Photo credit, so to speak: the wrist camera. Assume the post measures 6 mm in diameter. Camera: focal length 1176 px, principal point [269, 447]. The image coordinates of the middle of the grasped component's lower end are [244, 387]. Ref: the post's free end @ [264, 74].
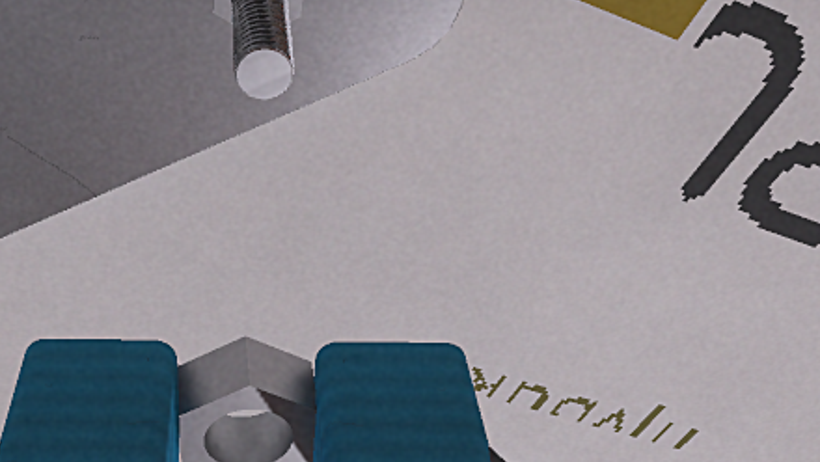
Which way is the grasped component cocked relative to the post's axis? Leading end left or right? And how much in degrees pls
left, 2 degrees
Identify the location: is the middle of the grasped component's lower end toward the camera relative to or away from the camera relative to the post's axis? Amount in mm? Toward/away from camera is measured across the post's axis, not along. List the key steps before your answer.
Leading end at [244, 387], post at [264, 74]
Gap along the axis ≈ 43.2 mm
Pushed straight on, it lands at [232, 66]
Its miss has a component of 9.5 px toward the camera
Scale that way ≈ 9.14 px/mm
Offset = 9.5 / 9.14 = 1.0 mm
Answer: toward, 1.0 mm
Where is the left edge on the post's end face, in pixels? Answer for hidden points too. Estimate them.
[234, 76]
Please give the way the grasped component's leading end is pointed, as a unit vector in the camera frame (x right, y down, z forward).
[-0.08, -0.76, 0.65]
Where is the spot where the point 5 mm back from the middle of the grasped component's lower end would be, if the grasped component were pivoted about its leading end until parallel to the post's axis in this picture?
[245, 438]
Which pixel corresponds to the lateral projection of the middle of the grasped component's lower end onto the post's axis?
[286, 395]
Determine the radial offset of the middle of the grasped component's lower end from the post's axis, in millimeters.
3.2 mm
